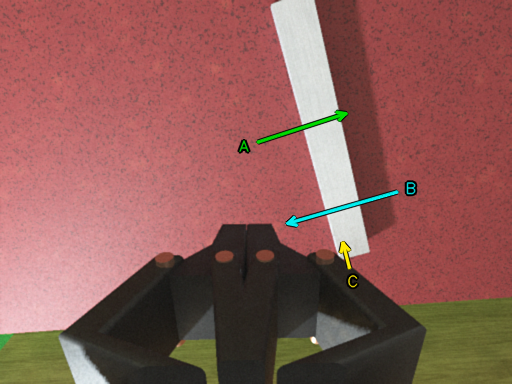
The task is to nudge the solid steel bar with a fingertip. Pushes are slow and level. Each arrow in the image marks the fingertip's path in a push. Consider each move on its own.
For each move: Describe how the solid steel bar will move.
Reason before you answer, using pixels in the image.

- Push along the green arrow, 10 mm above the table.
Center of mass: (326, 145)
Path: (258, 141) to (345, 113)
Looking along the push, its line passes 20 mm left of the center of mass.
Pushing on the left turns it clockwise.
Answer: It slides, and turns clockwise by about 25° (seen from above).

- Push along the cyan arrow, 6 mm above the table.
Center of mass: (326, 145)
Path: (396, 192) to (287, 223)
Looking along the push, its line passes 61 mm left of the center of mass.
Pushing on the left turns it clockwise.
Answer: It slides, and turns clockwise by about 40° (seen from above).
